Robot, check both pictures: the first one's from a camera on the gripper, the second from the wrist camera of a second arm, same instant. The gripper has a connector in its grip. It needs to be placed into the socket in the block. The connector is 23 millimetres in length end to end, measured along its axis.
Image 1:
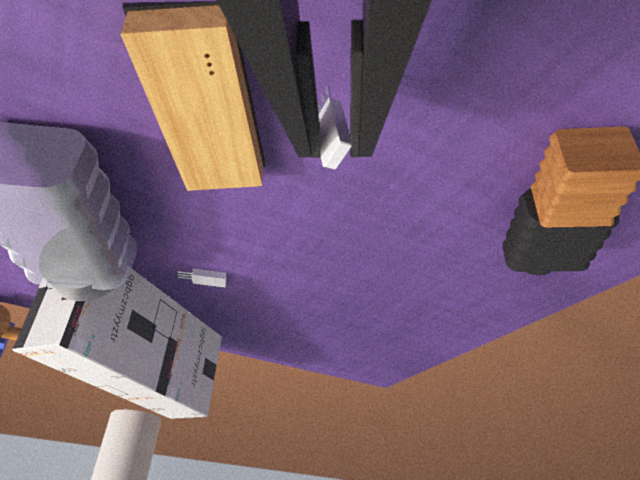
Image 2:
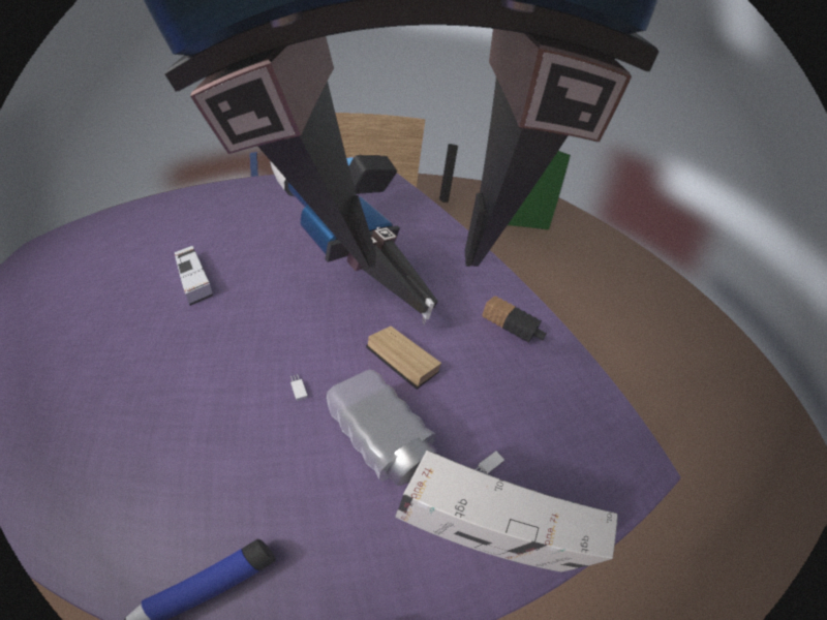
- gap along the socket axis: 5 mm
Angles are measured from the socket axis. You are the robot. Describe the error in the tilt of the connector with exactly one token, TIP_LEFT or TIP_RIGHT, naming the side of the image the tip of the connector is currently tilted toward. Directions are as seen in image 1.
TIP_LEFT
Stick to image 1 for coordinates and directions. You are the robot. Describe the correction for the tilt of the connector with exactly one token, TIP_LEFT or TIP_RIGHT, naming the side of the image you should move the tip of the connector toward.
TIP_RIGHT
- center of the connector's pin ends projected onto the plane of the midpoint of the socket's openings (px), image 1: (322, 82)
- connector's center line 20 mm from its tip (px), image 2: (429, 304)
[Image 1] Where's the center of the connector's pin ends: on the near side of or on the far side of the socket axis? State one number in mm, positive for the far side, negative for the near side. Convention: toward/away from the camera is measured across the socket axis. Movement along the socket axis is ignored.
3
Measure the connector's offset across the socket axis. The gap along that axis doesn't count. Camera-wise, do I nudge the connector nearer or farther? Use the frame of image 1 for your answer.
nearer
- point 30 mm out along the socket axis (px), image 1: (197, 147)
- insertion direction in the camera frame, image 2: [-0.18, 0.81, 0.55]
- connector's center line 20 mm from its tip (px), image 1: (335, 146)
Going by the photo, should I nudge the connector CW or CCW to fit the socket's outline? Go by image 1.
Nudge it 29° CCW.
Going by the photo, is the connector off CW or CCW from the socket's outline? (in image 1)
It's off 29° CW.
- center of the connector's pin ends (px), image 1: (322, 94)
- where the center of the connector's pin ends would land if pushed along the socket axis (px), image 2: (422, 327)
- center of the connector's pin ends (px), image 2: (423, 323)
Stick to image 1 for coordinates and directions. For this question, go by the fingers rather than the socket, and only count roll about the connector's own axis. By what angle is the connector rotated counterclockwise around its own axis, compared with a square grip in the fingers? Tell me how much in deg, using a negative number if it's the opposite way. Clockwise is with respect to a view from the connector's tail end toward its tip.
-29
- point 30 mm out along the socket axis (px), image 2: (399, 305)
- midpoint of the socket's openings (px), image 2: (393, 334)
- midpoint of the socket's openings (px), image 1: (209, 65)
